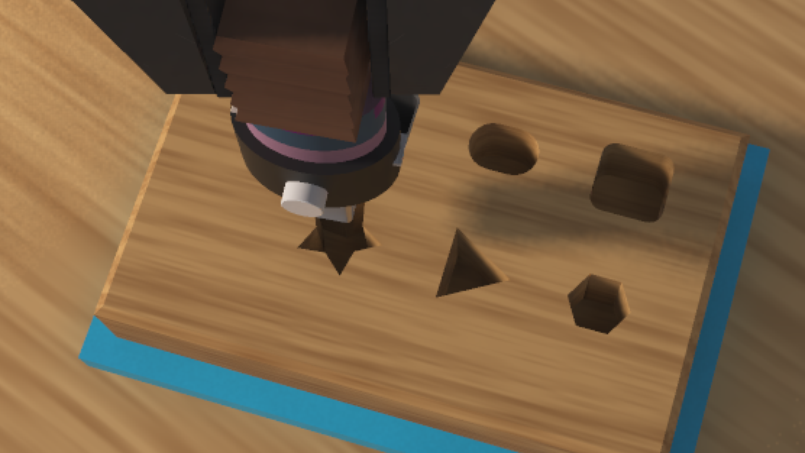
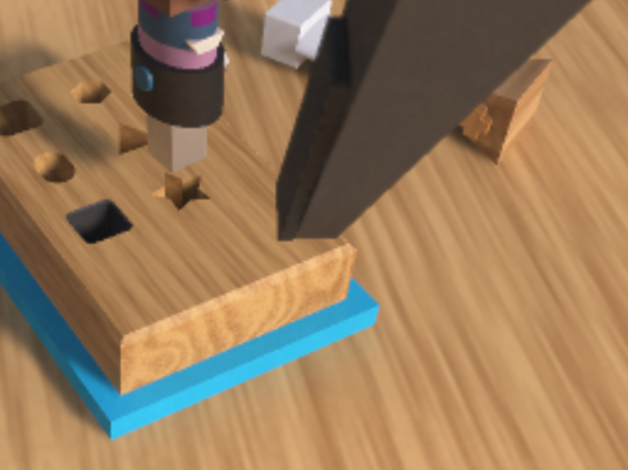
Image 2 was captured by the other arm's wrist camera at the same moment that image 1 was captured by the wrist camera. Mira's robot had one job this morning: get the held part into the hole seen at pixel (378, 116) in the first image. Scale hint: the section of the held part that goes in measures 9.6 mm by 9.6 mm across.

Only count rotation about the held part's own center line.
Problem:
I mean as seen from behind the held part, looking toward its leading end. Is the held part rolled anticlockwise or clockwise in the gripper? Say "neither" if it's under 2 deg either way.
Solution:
clockwise
